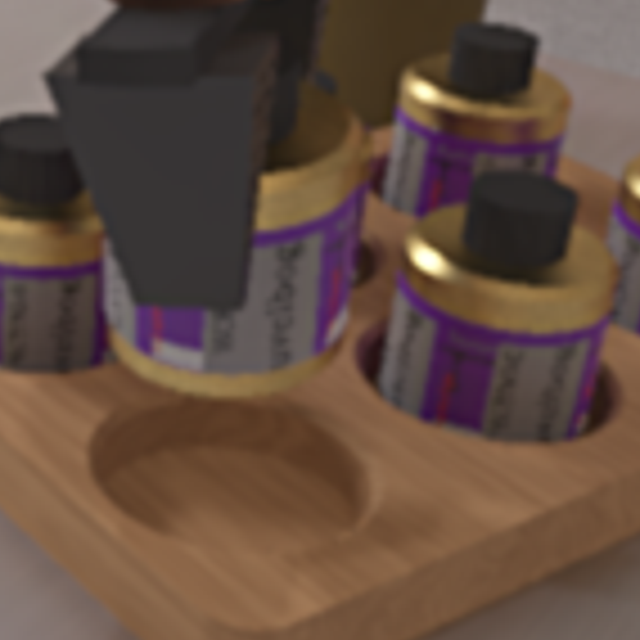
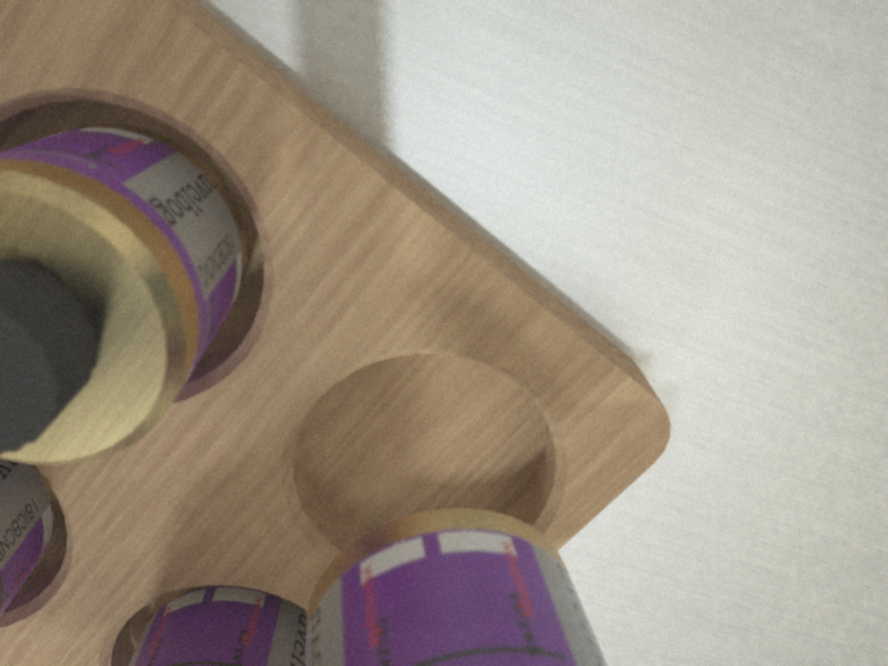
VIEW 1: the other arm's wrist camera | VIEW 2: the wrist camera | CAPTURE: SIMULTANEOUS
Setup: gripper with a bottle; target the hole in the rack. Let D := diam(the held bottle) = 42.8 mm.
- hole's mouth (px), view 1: (234,463)
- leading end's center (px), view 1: (225,333)
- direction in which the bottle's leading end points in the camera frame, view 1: [0.03, 0.83, 0.56]
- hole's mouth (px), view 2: (425,478)
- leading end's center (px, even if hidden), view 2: (439,603)
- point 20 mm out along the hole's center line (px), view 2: (427,546)
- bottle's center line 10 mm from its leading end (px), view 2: (449,654)
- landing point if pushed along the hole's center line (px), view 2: (434,497)
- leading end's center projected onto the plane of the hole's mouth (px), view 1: (209,463)
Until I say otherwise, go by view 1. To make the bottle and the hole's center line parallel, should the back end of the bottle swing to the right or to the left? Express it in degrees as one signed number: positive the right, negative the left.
3.7
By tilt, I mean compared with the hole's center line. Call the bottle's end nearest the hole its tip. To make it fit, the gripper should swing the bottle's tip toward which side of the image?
Left
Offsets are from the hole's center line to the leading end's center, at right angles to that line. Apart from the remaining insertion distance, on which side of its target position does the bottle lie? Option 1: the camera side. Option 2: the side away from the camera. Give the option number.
1
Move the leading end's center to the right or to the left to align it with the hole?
right
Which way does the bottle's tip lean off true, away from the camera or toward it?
Away
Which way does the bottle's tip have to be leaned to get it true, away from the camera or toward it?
Toward
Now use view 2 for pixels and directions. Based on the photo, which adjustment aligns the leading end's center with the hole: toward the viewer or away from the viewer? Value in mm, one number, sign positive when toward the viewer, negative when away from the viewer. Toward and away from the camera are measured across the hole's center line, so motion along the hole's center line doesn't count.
4.6
